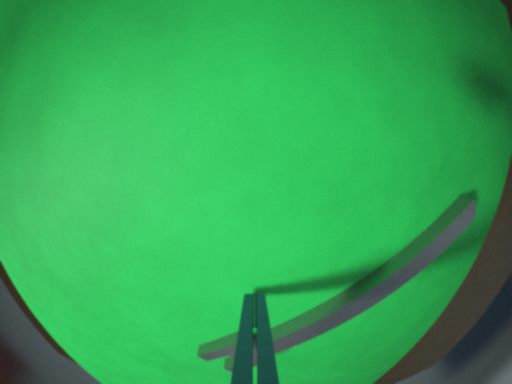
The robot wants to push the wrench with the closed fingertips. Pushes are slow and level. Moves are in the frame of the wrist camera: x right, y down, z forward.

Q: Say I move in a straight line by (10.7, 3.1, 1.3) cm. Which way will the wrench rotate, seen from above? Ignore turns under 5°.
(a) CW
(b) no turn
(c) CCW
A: a

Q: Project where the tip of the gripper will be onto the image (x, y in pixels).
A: (372, 308)

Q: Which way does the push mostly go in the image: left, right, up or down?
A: right

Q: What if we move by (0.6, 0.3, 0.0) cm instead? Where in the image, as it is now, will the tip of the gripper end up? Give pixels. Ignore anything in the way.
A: (262, 300)

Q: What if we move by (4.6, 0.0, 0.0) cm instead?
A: (316, 293)

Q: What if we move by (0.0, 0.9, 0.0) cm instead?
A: (254, 306)
